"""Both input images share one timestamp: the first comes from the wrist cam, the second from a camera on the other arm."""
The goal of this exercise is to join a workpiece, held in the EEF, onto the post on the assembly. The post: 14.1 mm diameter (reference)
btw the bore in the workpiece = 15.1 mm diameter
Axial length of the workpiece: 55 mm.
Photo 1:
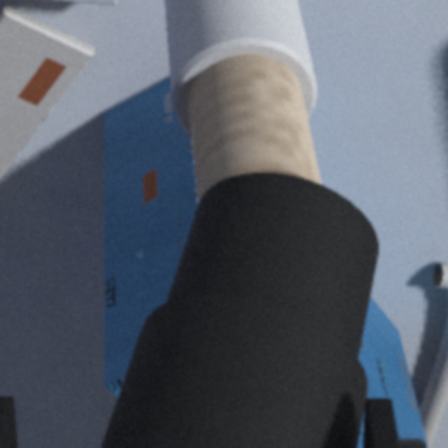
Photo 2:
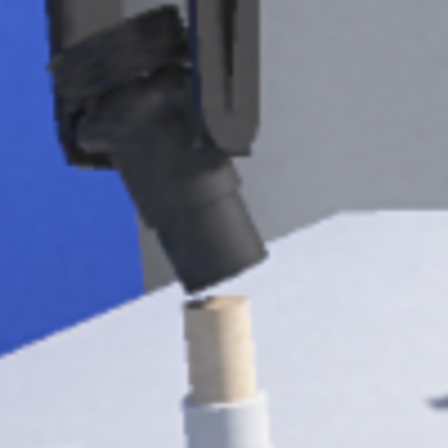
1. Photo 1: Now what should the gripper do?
Swing the workpiece's back end 20° to the right and 7° toward the viewer, pivoting on its leading end. Move the workpiece 2 mm to the left and 2 mm away from the viewer. Then slide it straight on.
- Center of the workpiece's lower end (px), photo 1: (287, 230)
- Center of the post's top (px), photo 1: (262, 216)
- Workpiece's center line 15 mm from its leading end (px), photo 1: (254, 355)
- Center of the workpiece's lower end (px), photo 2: (228, 276)
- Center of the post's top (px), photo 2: (214, 301)
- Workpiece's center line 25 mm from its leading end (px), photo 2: (175, 167)
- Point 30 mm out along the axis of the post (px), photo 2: (201, 159)
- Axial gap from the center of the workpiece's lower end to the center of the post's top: 5 mm
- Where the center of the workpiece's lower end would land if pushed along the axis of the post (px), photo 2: (230, 299)
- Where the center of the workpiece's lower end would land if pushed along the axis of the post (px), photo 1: (281, 197)
